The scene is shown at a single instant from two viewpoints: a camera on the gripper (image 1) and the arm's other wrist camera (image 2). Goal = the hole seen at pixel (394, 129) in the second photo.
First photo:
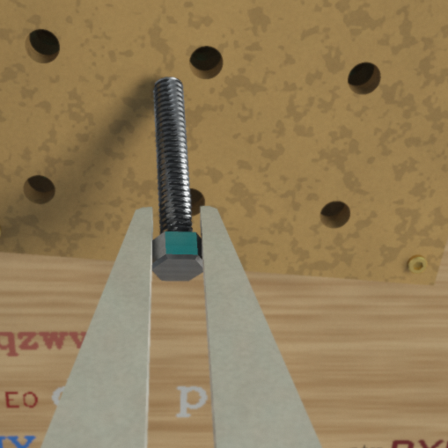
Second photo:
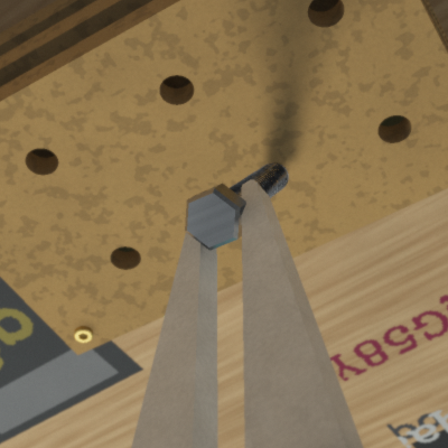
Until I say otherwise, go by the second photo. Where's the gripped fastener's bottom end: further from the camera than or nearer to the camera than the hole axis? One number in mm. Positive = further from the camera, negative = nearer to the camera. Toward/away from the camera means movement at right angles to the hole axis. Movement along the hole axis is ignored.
3

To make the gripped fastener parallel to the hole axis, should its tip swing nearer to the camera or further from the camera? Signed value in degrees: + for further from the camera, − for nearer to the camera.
-30

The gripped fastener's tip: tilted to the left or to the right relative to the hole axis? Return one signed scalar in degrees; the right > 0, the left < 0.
14

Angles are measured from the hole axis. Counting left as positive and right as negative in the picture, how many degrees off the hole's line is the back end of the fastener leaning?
14°

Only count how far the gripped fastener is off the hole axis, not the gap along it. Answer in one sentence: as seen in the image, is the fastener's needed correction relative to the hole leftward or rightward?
Its needed correction is rightward.

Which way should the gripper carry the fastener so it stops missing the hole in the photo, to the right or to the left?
It should carry it to the right.
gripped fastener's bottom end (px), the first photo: (168, 85)
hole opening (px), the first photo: (42, 46)
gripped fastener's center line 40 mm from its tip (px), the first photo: (178, 265)
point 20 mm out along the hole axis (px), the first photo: (28, 76)
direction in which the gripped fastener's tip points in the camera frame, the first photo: [-0.06, -0.88, 0.48]
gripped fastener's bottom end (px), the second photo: (275, 176)
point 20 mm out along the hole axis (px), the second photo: (412, 190)
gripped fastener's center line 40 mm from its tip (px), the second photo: (212, 219)
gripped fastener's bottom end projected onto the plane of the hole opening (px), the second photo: (274, 167)
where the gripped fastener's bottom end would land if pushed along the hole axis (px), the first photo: (168, 81)

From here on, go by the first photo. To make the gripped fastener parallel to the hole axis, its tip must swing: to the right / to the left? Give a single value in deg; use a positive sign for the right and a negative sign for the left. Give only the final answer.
9

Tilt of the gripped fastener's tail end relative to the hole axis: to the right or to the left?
right
